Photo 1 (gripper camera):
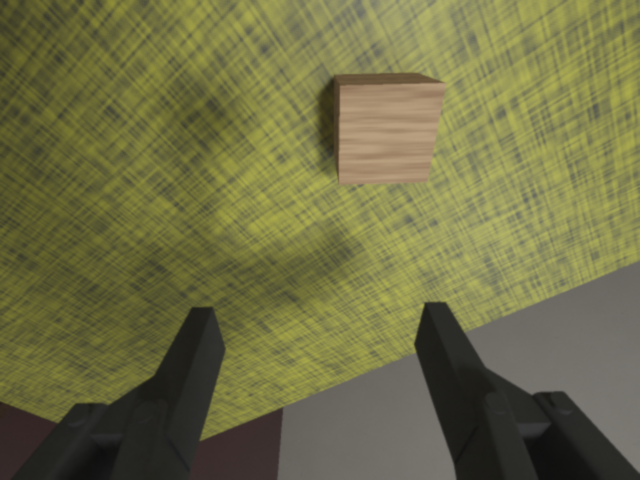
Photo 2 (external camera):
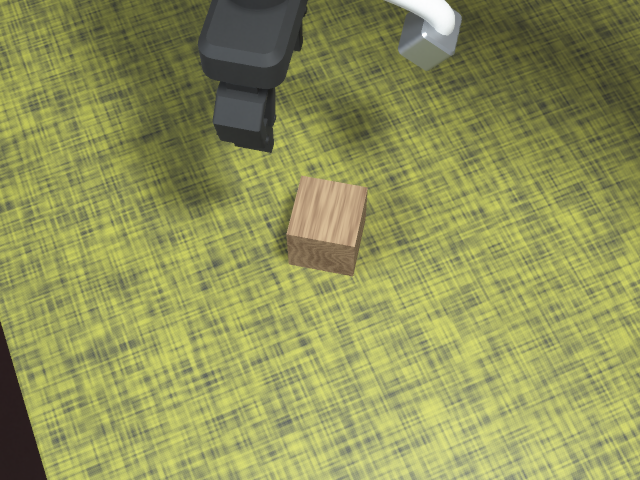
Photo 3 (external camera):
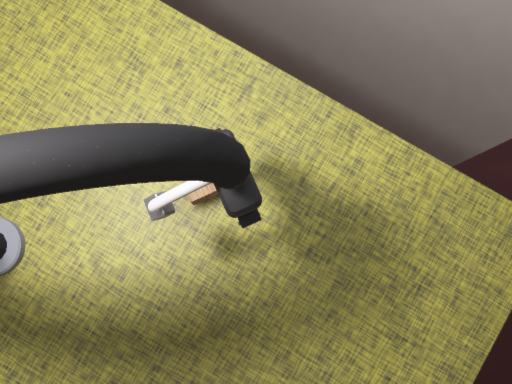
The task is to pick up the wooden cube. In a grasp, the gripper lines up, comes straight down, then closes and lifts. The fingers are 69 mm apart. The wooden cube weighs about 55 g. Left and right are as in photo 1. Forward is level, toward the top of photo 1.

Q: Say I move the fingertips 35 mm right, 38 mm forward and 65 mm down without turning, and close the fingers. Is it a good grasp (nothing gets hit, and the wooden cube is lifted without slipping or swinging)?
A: No
